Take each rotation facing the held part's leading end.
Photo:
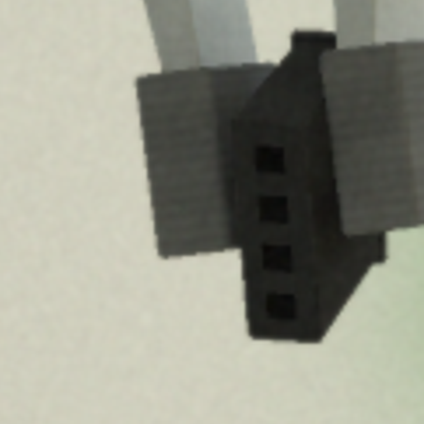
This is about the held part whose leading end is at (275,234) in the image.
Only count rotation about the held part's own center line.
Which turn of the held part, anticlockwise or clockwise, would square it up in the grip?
Anticlockwise
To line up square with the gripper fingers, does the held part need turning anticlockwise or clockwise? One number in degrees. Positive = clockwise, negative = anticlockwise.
-12
